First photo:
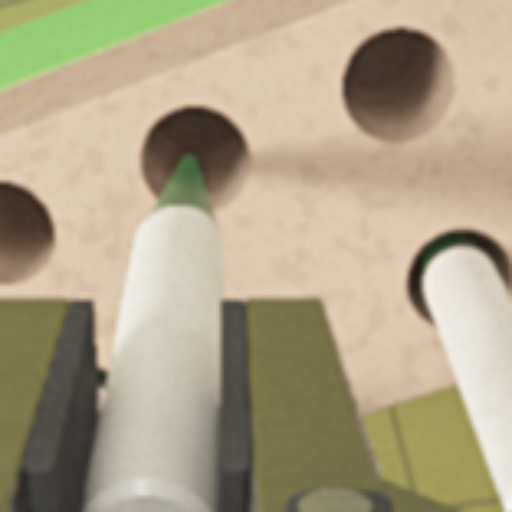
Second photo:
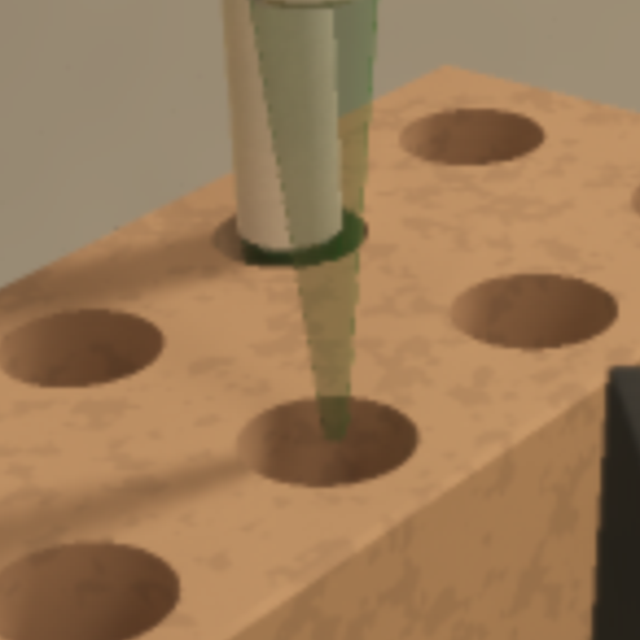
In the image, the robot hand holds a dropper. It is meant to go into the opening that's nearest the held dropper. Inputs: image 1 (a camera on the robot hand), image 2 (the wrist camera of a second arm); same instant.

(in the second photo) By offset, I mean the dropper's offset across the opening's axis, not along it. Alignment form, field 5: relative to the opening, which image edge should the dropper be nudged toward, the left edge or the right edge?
Left edge
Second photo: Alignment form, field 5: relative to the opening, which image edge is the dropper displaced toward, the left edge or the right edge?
Right edge
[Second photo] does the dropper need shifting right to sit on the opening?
no
